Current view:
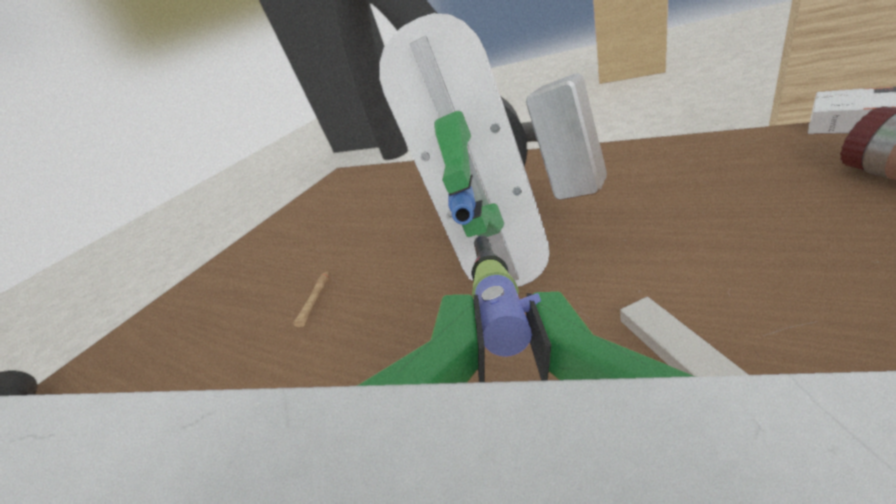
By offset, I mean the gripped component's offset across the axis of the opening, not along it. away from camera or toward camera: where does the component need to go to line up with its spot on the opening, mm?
toward camera, 3.5 mm

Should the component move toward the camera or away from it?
toward

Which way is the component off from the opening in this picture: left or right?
right
